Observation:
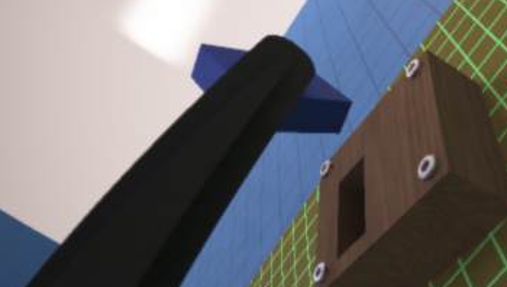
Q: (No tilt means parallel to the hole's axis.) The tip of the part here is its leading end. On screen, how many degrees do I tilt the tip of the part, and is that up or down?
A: 20°, down
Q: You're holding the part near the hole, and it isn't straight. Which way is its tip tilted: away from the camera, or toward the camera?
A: away
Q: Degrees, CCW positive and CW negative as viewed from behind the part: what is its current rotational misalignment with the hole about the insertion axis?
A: 20°
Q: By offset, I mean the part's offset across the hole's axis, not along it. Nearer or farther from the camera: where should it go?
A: farther
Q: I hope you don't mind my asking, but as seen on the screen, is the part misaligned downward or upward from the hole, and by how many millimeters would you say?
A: Upward, 23 mm
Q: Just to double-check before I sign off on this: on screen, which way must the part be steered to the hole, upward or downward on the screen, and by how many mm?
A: Downward, 23 mm
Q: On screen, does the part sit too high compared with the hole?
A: Yes
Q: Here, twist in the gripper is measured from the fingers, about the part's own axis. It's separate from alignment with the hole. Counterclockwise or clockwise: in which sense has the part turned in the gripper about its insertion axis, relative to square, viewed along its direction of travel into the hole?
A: Counterclockwise
